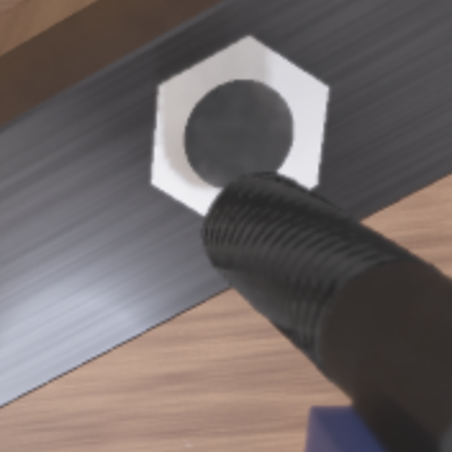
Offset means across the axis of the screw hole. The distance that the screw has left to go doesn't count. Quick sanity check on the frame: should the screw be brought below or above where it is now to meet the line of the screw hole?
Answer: Above
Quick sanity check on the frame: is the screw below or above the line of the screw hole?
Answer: Below
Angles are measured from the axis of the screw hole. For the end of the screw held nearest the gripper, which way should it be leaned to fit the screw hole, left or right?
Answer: left
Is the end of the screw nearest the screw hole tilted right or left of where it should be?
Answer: left
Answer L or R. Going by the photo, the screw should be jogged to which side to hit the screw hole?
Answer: R
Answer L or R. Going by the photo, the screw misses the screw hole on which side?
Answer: L
